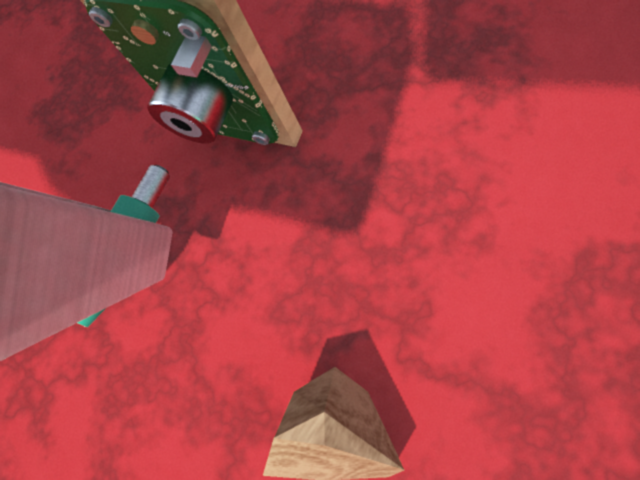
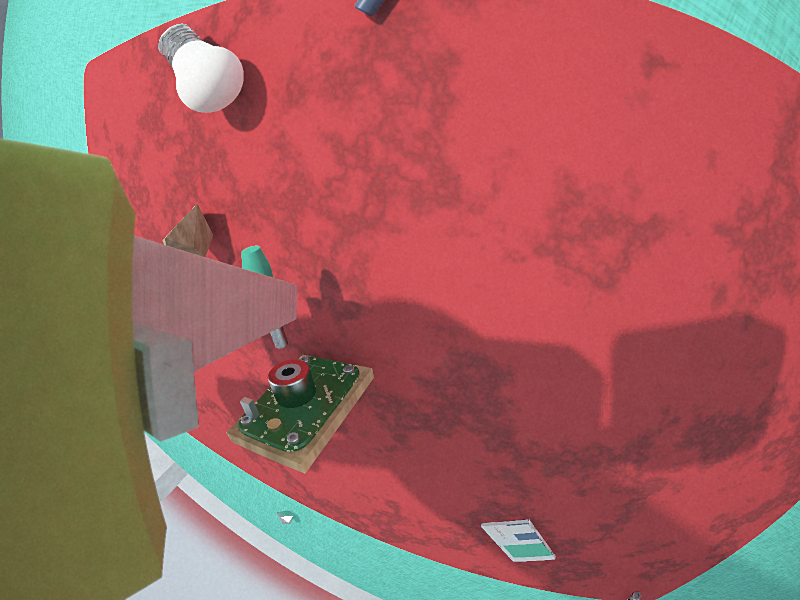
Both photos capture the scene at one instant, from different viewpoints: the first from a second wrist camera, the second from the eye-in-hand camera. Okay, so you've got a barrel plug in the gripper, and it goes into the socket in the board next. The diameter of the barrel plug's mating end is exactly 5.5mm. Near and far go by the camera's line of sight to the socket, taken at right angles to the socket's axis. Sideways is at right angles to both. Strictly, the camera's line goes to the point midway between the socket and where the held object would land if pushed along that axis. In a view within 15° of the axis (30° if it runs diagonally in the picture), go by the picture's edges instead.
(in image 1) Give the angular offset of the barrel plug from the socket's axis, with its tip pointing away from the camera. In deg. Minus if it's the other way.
+2

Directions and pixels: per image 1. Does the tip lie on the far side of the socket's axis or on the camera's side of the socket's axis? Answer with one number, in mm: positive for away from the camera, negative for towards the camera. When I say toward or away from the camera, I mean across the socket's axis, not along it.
+1.0

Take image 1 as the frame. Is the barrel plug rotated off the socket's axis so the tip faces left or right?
right
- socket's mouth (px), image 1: [181, 124]
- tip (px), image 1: [161, 169]
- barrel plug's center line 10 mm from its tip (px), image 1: [141, 203]
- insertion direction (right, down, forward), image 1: [0.34, -0.90, 0.26]
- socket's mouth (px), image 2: [288, 371]
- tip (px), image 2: [282, 345]
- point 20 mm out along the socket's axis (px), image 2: [274, 330]
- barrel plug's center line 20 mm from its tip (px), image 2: [267, 302]
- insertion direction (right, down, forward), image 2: [0.10, 0.89, 0.45]
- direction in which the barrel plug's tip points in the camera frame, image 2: [0.11, 0.85, 0.52]
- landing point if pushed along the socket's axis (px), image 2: [290, 370]
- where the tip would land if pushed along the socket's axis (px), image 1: [182, 126]
